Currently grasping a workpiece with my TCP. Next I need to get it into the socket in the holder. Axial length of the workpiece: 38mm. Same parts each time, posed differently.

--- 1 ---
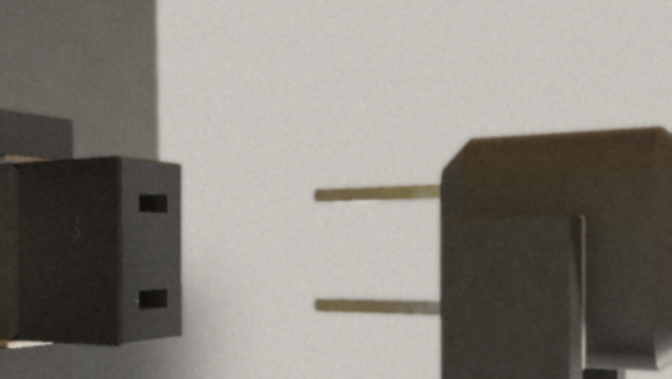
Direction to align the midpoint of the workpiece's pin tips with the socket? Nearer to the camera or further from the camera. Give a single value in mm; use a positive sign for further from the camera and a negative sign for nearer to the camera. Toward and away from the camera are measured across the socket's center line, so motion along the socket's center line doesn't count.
0.0
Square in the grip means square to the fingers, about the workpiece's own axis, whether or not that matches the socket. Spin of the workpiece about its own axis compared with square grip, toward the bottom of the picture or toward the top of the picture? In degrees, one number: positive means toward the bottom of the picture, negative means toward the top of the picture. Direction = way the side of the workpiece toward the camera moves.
0
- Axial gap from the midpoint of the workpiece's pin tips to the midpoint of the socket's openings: 23.1 mm

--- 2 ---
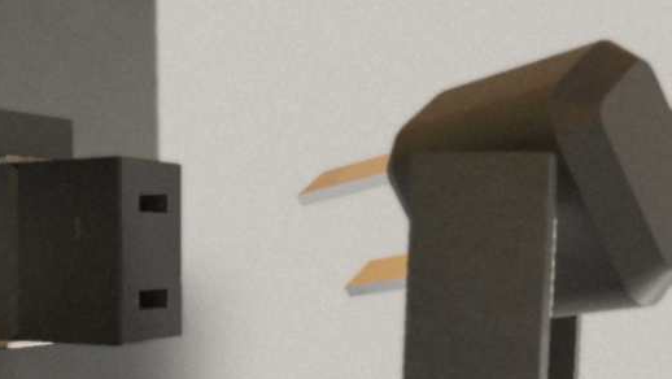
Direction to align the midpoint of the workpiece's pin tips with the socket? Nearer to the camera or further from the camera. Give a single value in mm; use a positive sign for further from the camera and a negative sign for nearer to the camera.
-3.6
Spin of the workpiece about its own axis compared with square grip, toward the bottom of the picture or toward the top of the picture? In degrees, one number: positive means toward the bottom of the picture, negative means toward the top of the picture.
26
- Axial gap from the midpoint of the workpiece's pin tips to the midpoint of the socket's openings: 23.1 mm

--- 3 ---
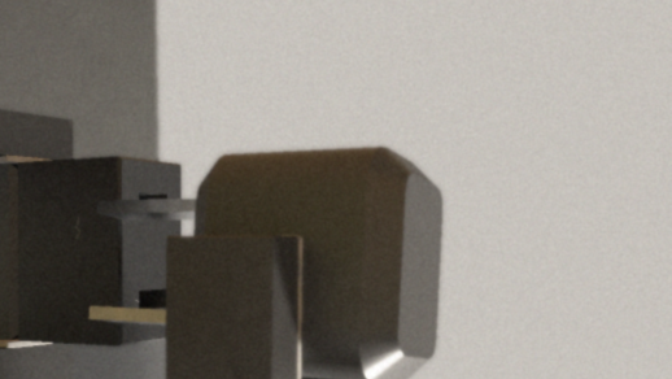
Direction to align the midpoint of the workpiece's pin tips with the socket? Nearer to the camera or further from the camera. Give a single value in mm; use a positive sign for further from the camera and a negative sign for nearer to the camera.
12.5
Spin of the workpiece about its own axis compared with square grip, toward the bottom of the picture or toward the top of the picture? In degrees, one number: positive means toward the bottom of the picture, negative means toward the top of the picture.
-7
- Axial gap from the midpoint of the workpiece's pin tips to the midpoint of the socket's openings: 0.5 mm

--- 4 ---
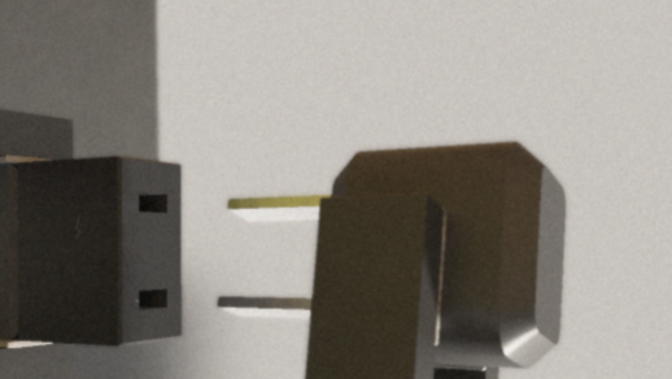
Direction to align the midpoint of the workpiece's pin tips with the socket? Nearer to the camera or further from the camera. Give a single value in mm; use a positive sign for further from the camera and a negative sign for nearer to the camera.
-4.2
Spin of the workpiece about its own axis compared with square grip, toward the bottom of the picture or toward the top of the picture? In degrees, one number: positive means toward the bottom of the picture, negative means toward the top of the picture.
0
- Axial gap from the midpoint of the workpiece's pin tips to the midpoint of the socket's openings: 9.2 mm

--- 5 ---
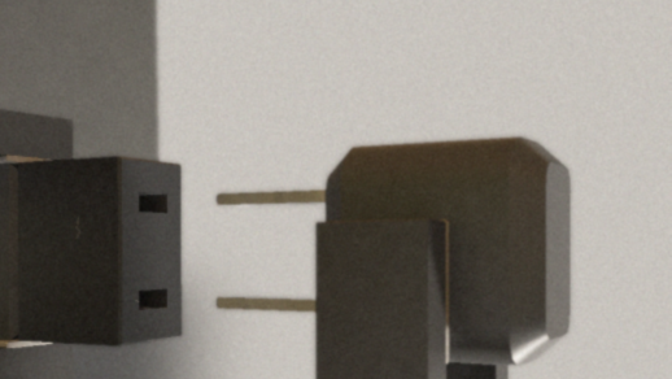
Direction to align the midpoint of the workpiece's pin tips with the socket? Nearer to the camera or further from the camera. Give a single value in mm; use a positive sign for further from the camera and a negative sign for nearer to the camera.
0.4
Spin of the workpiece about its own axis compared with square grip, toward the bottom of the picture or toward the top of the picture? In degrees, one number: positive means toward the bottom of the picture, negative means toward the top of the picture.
0
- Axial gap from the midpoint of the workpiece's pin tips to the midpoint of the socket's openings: 10.7 mm

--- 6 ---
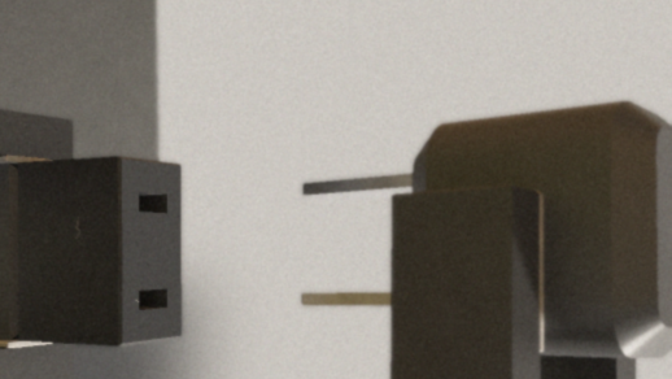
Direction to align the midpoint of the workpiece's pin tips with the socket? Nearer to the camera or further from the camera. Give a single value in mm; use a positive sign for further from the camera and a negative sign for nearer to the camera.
1.6
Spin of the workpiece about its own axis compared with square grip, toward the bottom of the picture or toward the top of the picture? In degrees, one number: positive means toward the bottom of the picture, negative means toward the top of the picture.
0
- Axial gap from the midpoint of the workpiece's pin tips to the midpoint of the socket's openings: 22.7 mm

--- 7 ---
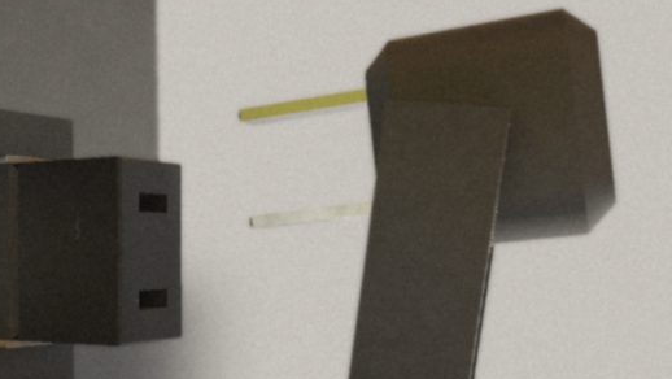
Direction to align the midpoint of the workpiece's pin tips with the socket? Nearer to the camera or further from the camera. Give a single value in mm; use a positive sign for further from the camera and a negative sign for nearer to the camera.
2.3
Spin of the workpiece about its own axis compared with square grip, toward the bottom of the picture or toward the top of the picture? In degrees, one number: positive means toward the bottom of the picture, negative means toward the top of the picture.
-2
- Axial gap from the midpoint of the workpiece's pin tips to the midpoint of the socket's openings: 15.0 mm

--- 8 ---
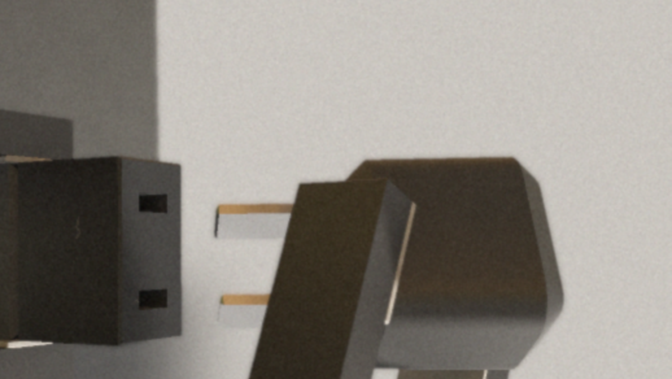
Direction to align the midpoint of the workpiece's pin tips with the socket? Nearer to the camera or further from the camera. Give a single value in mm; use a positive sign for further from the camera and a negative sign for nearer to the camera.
1.5
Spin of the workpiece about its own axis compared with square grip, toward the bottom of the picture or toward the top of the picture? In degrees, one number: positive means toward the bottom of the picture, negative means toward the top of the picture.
1
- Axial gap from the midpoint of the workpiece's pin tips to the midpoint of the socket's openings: 10.0 mm
